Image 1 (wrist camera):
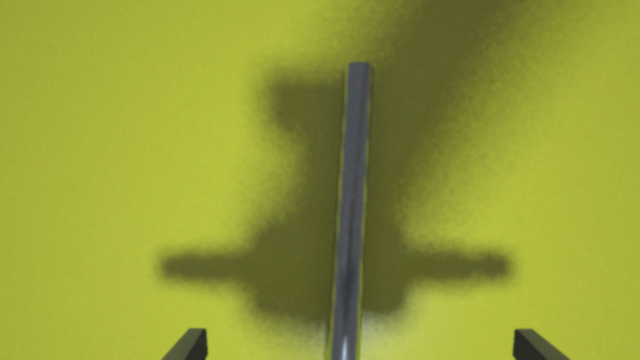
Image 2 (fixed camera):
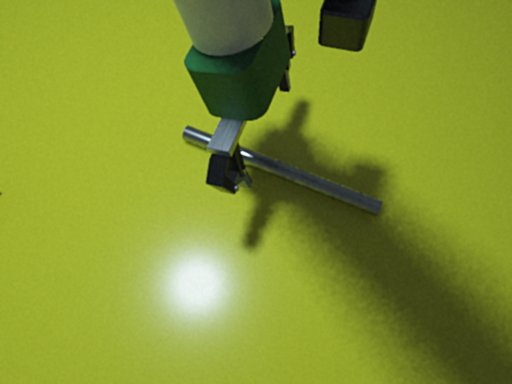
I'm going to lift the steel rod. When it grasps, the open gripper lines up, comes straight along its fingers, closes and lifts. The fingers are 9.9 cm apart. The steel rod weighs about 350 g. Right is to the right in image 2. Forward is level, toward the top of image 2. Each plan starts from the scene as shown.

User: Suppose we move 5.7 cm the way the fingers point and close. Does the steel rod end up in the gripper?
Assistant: Yes.

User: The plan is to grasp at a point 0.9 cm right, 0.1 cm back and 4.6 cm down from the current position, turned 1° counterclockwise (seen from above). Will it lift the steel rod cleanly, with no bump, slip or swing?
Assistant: No.

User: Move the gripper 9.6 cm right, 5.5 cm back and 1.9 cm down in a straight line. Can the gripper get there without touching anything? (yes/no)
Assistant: yes

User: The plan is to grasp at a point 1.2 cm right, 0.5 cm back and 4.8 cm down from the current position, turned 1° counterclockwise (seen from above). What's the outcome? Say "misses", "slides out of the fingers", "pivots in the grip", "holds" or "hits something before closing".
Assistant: slides out of the fingers

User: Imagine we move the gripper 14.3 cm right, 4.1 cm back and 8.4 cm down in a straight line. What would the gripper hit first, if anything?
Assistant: The table

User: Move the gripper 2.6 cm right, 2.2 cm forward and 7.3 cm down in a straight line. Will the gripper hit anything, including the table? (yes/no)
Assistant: yes

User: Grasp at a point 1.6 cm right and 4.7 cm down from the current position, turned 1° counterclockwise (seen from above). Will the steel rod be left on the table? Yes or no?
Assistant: Yes

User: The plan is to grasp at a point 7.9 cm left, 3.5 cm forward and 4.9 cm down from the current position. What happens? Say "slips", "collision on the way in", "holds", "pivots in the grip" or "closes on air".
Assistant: slips

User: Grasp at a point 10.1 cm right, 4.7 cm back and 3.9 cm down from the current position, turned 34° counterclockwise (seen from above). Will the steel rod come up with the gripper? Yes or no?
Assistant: No

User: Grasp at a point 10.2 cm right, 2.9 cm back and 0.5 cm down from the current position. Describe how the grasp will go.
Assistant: The fingers miss it, and close on air.
